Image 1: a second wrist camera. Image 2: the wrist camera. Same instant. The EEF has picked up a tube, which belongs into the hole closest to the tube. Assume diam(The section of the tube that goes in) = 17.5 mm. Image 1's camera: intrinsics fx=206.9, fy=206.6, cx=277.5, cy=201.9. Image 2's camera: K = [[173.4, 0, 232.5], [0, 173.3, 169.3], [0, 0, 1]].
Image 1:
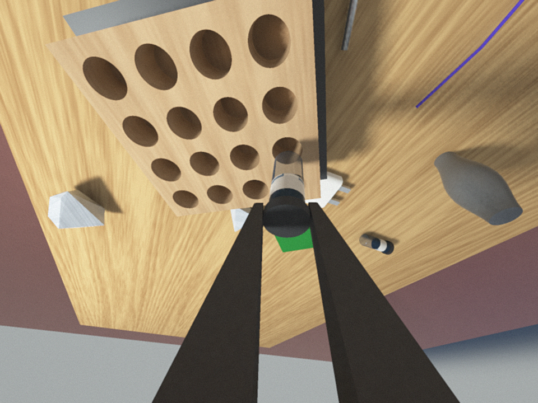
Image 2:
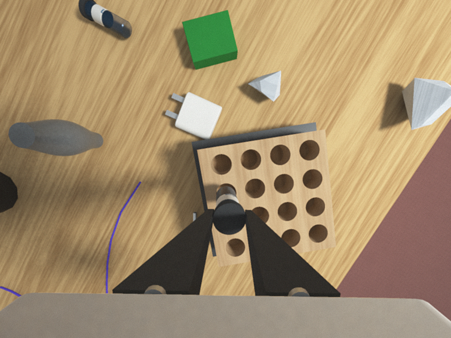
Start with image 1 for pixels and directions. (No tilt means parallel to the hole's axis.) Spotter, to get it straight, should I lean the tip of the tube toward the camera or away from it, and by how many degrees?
Toward the camera, 3°
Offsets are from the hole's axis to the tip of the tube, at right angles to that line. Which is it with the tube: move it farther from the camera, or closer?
Move it closer to the camera, 1.3 mm.
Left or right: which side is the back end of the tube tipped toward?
Left
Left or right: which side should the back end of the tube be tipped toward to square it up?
Right
